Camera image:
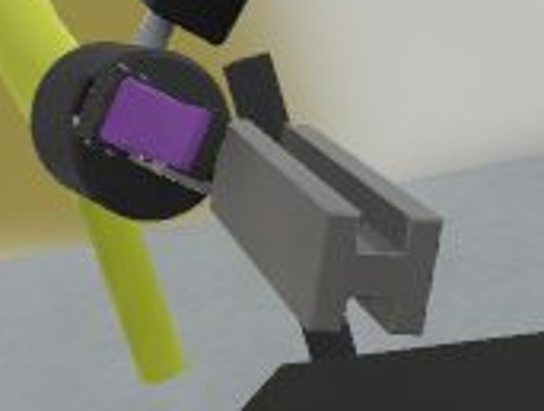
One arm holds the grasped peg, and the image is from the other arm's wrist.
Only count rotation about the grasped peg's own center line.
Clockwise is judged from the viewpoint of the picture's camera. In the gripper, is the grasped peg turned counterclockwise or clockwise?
Counterclockwise
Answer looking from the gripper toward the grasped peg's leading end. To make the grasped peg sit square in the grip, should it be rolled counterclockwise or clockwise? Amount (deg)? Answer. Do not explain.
Counterclockwise, 21.3°
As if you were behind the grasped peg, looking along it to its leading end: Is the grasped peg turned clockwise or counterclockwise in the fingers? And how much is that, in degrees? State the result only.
Clockwise, 21.3°
